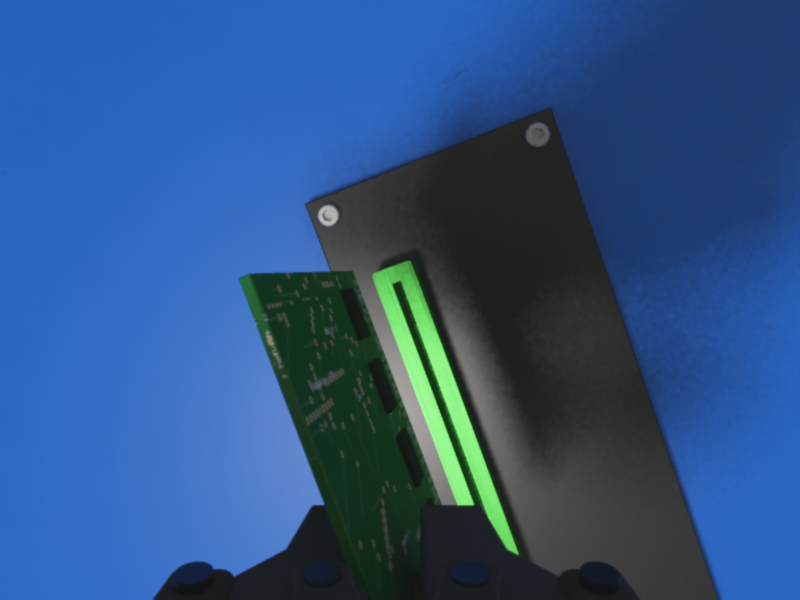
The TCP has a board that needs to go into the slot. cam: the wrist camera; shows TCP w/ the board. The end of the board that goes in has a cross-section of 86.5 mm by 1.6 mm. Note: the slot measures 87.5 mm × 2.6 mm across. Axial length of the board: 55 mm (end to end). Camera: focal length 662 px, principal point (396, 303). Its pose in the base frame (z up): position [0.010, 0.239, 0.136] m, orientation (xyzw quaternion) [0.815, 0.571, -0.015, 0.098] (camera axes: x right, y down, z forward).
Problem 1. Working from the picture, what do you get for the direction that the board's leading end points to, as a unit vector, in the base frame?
[0.09, -0.01, -1.00]

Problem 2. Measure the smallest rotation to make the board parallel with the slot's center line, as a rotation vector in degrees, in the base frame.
[0, 5, 0]
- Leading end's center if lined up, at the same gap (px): (441, 507)

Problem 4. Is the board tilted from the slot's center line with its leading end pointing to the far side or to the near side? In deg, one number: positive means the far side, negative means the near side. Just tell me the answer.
5
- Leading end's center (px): (425, 471)
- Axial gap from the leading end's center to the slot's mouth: 0.0440 m

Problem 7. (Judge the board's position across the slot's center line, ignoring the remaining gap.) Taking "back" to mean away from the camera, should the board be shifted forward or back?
back
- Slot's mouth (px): (452, 434)

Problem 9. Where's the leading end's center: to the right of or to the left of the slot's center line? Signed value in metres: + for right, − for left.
-0.0046

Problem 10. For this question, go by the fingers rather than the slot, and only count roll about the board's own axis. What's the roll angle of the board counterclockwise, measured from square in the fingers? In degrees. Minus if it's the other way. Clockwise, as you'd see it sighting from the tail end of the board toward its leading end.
21

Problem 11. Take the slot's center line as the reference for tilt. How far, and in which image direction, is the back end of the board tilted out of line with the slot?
2° to the left

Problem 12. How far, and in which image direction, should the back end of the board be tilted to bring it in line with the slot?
2° to the right
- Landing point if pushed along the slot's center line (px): (440, 406)

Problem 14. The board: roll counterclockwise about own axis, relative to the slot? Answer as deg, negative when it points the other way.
1

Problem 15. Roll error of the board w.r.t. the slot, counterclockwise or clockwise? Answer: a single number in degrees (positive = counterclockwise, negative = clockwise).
1
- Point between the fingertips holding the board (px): (396, 547)
